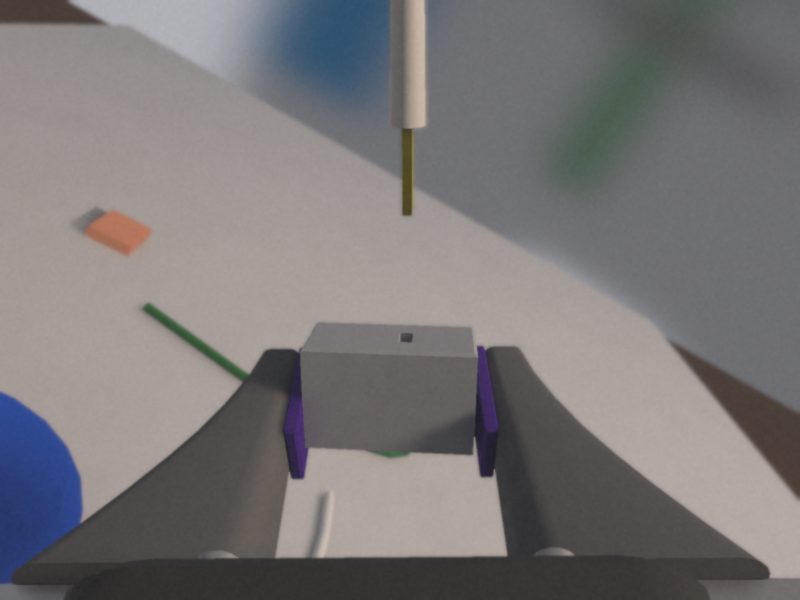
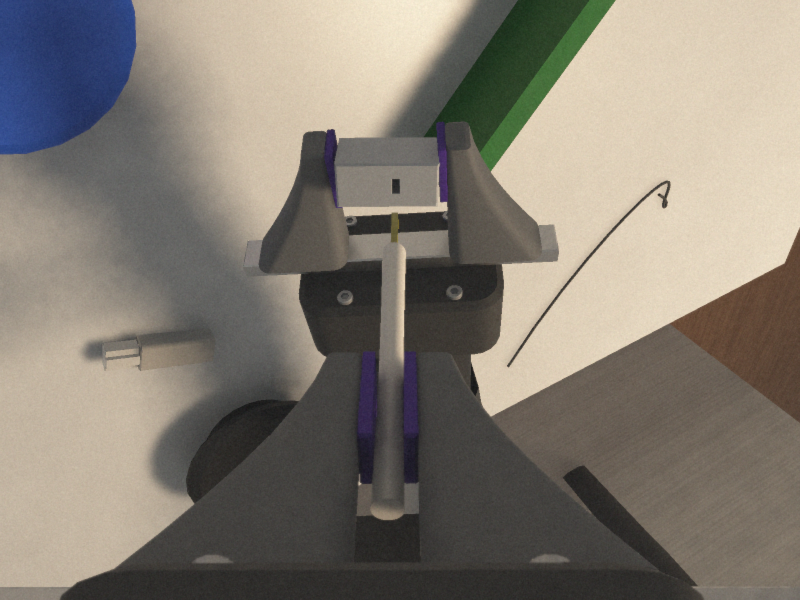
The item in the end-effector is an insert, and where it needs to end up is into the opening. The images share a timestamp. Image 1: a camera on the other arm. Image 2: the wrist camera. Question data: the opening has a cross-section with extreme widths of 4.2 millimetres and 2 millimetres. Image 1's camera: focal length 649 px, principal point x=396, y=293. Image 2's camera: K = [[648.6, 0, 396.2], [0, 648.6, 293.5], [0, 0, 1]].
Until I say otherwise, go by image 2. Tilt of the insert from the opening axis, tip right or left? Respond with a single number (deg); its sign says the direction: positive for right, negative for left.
0
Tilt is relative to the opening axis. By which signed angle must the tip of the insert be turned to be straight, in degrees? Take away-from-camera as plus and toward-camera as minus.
+5°
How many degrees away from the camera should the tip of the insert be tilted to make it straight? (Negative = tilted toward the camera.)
5°
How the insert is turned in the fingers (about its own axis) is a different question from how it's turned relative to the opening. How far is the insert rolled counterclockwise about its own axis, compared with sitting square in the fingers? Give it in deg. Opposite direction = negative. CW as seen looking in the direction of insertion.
0
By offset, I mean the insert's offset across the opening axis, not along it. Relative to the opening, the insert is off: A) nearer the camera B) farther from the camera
A
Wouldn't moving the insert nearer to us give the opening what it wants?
No
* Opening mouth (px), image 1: x=405, y=337
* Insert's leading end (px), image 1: x=407, y=212
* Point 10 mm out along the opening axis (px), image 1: x=406, y=276
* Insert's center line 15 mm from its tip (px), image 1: x=407, y=111
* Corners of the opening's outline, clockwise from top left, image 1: x=400, y=332, x=412, y=332, x=411, y=342, x=398, y=341
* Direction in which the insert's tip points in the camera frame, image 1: [0.01, 0.92, 0.38]
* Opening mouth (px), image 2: x=395, y=186
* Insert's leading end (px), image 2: x=395, y=218
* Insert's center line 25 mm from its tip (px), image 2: x=393, y=289
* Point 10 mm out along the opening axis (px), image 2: x=395, y=205
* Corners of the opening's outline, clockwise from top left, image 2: x=391, y=179, x=399, y=179, x=399, y=193, x=392, y=193
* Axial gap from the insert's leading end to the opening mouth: 0.0196 m
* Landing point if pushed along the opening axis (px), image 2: x=395, y=180
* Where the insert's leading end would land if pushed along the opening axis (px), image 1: x=406, y=333
